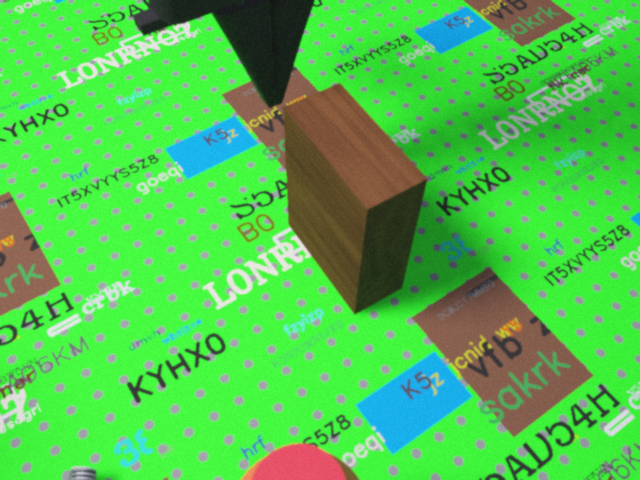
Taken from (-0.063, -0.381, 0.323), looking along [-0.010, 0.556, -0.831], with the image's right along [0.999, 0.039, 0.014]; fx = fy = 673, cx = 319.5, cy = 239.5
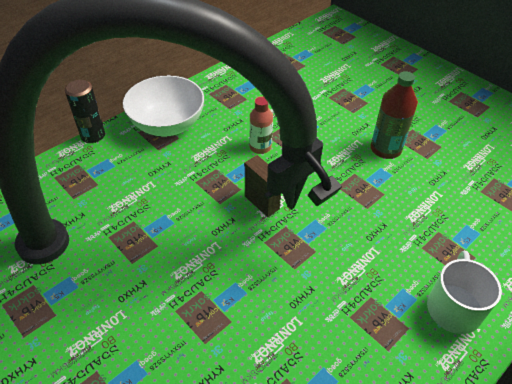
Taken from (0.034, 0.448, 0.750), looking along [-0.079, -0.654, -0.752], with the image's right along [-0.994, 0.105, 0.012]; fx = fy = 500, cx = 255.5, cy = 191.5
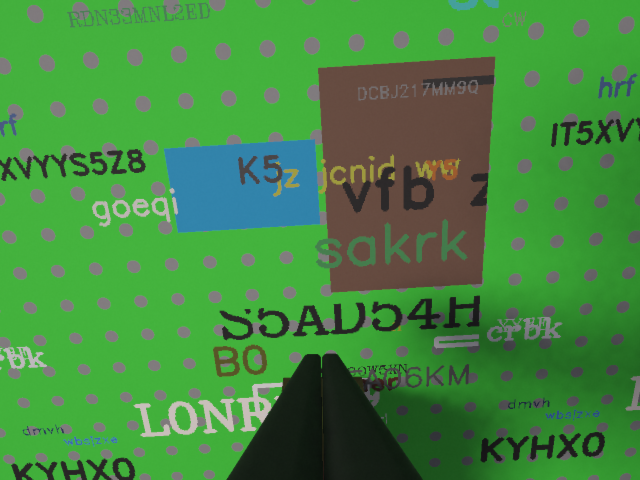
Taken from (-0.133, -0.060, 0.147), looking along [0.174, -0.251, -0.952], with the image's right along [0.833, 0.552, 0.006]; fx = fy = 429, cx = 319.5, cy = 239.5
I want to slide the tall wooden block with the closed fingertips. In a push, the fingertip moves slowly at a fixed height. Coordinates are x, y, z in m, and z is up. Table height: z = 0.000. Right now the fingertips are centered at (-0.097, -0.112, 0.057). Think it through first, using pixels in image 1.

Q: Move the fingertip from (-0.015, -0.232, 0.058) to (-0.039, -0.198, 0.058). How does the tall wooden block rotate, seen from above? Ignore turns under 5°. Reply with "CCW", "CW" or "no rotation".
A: Center of mass: (347, 205)
Path: (430, 296) to (377, 231)
Looking along the push, its line passes 0.001 m left of the center of mass.
That leaves almost no lever to turn it.
Answer: no rotation
